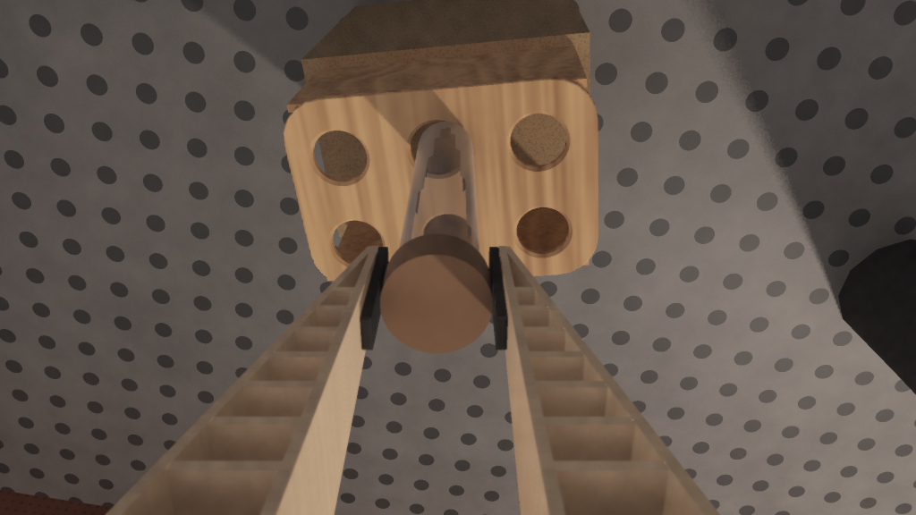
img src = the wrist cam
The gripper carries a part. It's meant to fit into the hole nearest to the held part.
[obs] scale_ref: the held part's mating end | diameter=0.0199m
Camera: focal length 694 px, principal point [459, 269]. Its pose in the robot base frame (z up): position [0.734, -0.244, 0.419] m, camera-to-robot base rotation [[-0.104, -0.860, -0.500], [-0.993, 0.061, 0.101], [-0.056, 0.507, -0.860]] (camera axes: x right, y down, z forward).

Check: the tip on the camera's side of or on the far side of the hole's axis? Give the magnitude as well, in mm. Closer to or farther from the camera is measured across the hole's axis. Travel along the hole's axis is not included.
2 mm to the camera's side

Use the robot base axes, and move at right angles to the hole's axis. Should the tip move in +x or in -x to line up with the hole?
-x

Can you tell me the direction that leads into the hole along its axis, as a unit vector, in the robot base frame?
[0.00, 0.00, -1.00]

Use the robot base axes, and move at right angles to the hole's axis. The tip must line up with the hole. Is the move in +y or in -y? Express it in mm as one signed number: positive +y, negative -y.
3

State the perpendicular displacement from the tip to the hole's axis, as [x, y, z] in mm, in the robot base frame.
[-1.5, 3.4, 0.0]

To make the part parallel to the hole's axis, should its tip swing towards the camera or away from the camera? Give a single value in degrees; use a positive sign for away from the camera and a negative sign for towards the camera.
-5

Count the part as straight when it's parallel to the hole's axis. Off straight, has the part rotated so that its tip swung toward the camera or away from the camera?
Away from the camera

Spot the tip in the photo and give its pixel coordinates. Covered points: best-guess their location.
[445, 147]

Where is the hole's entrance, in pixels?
[437, 150]

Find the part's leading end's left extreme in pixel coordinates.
[421, 142]

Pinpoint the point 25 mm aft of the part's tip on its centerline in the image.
[444, 169]

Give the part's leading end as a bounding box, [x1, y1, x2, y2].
[421, 123, 470, 171]

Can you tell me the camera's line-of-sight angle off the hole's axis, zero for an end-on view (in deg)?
21

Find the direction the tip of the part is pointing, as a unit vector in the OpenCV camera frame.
[0.00, -0.44, 0.90]

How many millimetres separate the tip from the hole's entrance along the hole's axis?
2 mm

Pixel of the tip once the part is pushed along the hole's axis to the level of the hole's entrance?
[446, 145]

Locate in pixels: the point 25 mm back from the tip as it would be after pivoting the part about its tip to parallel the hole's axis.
[440, 174]
